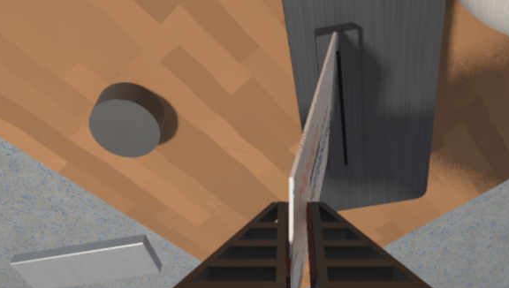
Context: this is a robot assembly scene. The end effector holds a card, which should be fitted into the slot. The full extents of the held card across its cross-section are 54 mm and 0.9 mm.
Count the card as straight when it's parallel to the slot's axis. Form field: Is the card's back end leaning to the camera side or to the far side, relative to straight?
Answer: The back end leans 7° to the camera side.

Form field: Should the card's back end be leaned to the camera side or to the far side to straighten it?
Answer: The back end should be leaned 7° to the far side.

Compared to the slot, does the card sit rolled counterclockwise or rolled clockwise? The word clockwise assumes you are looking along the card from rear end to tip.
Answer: clockwise

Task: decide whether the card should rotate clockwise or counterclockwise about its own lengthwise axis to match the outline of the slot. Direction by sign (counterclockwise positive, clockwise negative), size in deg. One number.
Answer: 8

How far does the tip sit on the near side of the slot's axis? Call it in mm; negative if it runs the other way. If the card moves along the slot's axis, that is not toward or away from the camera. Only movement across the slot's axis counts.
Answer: 11

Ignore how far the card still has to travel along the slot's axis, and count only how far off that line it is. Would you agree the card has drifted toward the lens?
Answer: Yes

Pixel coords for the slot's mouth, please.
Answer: x=342, y=114

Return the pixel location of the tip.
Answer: x=330, y=102

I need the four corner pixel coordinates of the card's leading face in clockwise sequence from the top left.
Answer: x=333, y=35, x=336, y=36, x=327, y=157, x=325, y=157

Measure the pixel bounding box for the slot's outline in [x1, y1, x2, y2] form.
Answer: [335, 52, 348, 164]

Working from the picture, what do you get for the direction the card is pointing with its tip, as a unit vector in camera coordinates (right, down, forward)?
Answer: [0.19, -0.65, 0.74]

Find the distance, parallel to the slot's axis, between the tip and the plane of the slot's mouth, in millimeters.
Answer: 7 mm

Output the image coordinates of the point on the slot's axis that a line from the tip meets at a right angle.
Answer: x=345, y=123

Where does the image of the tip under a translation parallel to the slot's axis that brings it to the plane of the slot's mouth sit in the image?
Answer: x=327, y=93
